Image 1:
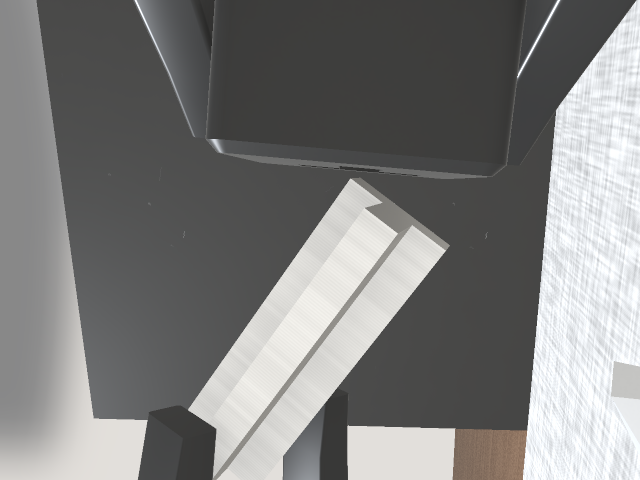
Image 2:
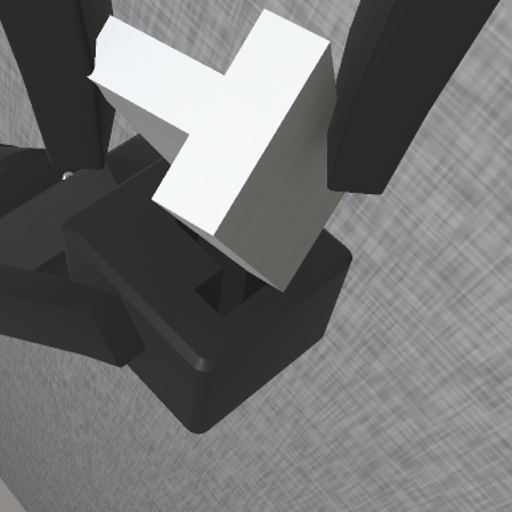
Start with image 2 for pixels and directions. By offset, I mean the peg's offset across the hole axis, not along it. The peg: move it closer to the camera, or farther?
Closer

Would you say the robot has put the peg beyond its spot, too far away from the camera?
Yes

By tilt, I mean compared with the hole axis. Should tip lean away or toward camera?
toward

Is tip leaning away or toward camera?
away

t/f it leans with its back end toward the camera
true

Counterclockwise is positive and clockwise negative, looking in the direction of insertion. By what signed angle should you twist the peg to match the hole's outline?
-14°

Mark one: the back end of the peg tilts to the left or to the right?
left

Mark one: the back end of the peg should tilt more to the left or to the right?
right

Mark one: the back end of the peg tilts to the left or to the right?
left

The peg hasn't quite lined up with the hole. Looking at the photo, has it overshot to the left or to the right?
It has overshot to the right.

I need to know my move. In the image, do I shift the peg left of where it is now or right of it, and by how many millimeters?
Left of it, 7.7 mm
